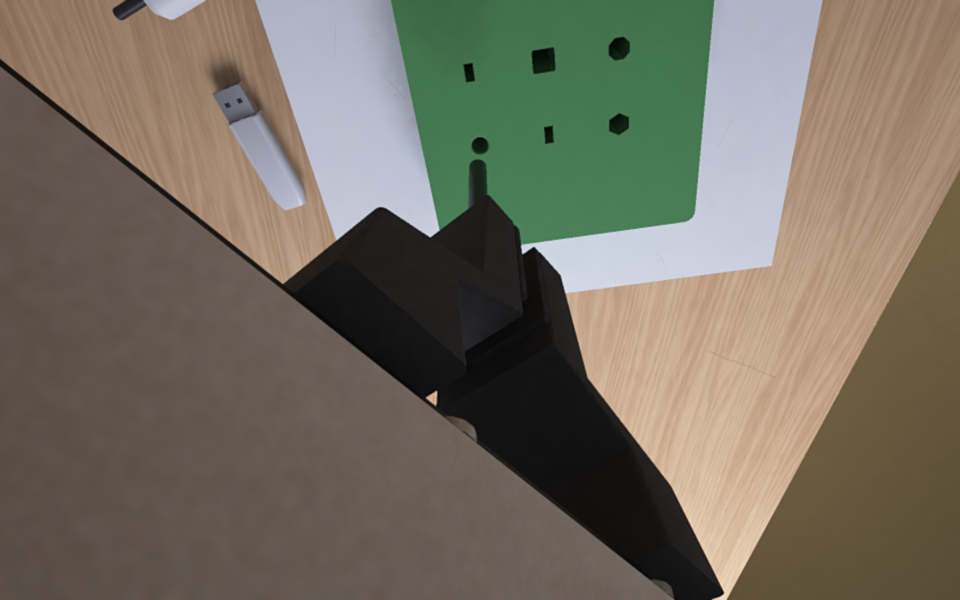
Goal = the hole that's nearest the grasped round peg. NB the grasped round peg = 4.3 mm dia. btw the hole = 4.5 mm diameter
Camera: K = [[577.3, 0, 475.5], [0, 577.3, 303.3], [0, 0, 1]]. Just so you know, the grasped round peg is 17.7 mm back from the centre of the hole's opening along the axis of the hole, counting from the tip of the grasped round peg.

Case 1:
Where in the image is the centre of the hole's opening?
[480, 145]
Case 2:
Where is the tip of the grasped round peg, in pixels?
[477, 167]
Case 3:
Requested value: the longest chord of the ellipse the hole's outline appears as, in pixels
17
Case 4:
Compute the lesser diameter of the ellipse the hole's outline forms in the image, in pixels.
16
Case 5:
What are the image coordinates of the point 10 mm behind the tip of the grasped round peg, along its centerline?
[477, 185]
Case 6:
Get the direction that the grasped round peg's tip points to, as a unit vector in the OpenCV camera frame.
[0.00, -0.60, 0.80]
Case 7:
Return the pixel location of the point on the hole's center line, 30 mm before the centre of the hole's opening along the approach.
[484, 195]
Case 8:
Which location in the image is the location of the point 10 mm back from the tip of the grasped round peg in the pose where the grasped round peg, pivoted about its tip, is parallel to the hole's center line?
[479, 185]
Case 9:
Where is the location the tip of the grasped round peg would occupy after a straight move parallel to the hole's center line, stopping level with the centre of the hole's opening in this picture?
[475, 140]
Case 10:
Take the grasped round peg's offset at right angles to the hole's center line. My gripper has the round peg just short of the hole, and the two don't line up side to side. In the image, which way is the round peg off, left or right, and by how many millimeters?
Left, 1.0 mm
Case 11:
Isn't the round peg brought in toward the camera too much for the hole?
Yes
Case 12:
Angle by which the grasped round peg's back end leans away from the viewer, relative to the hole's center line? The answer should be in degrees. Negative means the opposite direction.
0.1
